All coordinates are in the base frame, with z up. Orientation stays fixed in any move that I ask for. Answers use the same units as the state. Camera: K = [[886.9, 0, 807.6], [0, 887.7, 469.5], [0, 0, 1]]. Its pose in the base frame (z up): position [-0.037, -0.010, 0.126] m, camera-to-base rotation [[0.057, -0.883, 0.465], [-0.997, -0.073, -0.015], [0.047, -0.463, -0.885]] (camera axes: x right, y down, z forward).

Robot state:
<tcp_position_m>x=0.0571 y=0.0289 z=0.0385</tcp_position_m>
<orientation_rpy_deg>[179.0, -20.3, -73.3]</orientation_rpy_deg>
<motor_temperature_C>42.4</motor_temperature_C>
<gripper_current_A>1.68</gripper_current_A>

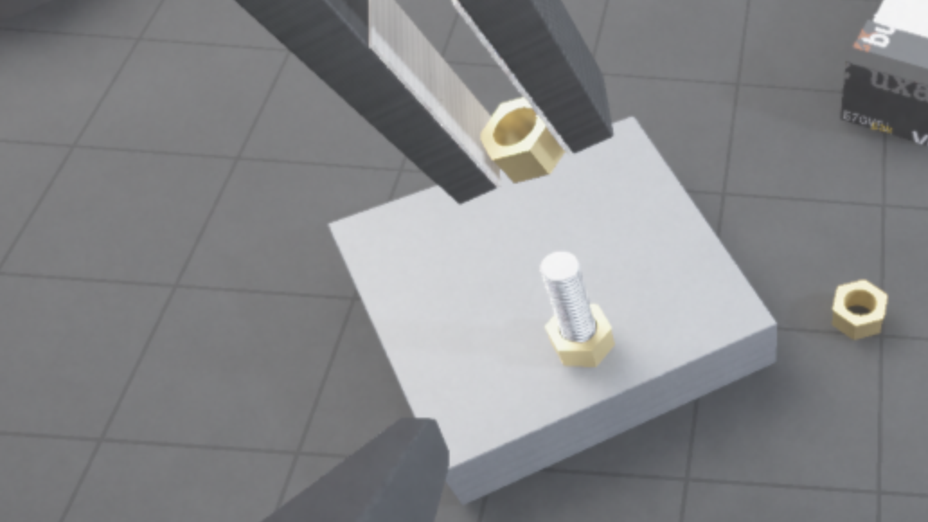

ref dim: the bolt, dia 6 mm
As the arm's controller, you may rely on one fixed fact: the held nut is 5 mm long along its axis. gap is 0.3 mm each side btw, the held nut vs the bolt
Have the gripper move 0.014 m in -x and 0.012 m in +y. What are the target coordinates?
x=0.0431 y=0.0409 z=0.0385
